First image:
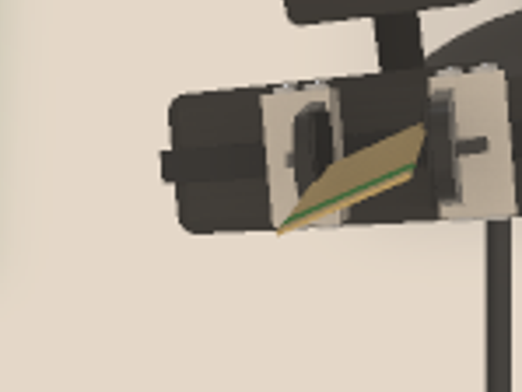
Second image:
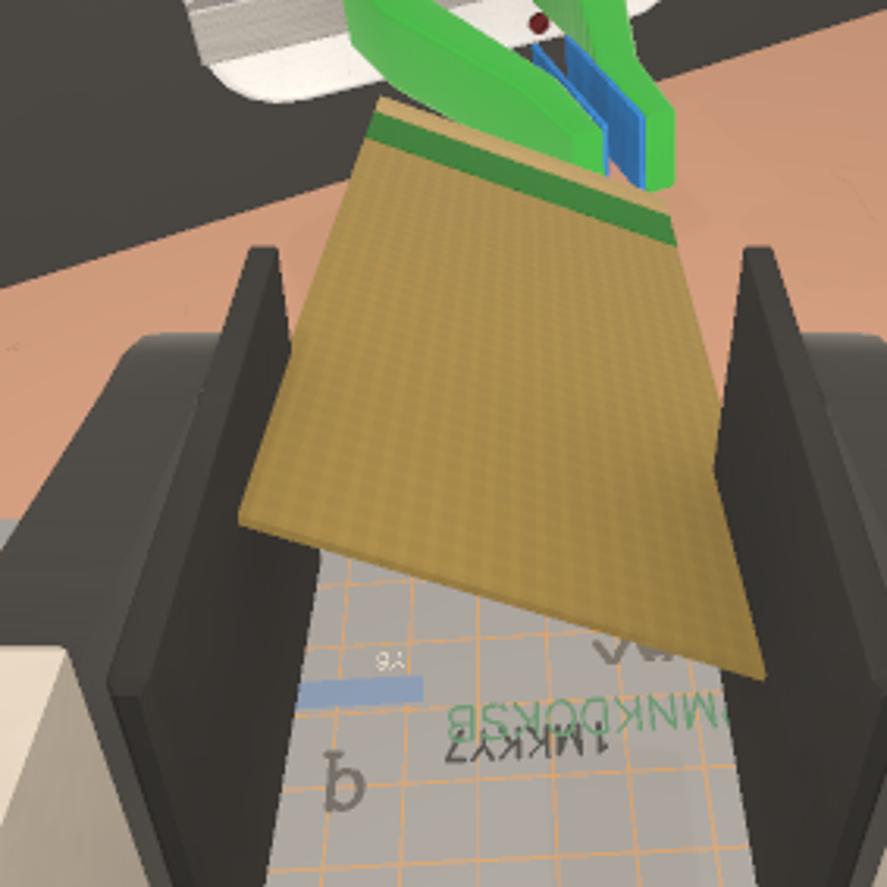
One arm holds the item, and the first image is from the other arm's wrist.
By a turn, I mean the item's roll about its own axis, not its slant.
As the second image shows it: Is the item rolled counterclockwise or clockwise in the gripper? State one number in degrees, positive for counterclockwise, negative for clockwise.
-21
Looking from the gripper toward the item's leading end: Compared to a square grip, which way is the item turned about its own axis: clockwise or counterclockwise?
clockwise
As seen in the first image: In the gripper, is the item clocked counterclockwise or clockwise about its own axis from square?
counterclockwise
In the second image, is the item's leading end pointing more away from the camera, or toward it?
away
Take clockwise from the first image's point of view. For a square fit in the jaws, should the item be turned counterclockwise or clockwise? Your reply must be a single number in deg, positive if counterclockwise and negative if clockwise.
-21
